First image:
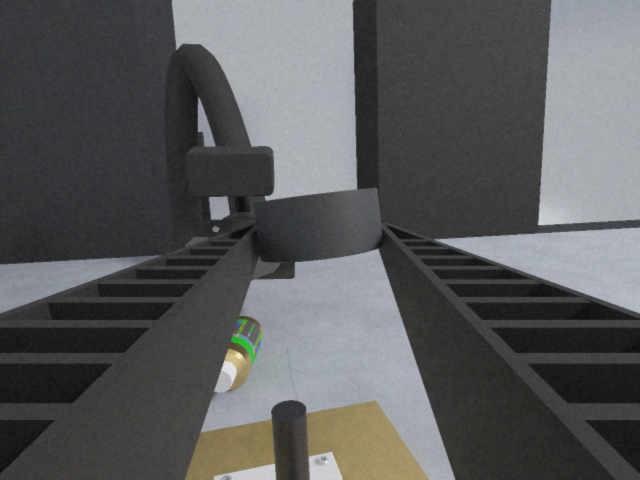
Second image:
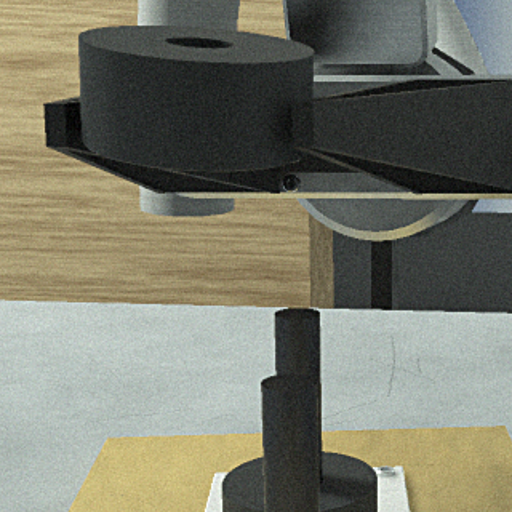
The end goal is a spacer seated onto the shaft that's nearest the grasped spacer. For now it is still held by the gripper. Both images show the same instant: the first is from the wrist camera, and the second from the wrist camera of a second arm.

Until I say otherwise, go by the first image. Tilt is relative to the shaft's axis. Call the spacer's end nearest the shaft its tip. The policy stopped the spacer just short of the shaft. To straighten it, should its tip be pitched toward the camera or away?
Its tip should be pitched away from the camera.
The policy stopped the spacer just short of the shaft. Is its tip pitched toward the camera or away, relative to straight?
Its tip is pitched toward the camera.
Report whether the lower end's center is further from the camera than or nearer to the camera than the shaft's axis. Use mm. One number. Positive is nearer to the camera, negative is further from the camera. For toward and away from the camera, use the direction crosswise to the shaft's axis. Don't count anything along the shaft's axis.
-10
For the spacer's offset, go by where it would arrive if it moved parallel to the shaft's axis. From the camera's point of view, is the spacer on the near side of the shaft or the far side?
The far side.
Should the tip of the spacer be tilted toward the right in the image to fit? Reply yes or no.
no
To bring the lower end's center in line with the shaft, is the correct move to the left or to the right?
left
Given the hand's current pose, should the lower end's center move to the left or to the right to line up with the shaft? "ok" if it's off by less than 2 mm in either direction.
left
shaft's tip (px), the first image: (288,410)
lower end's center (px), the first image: (321,252)
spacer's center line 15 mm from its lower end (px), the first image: (315,203)
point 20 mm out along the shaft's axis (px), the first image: (285,348)
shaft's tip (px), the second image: (289,382)
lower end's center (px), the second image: (199,143)
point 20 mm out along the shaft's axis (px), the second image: (287,281)
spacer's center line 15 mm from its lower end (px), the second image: (199,56)
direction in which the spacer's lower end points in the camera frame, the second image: [-0.11, 0.93, 0.35]
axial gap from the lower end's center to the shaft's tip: 46 mm
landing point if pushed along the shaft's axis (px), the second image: (209,397)
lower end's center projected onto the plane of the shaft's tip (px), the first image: (327,389)
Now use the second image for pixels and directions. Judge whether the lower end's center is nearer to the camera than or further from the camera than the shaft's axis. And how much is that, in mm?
nearer, 6 mm
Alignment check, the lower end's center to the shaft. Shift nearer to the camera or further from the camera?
further
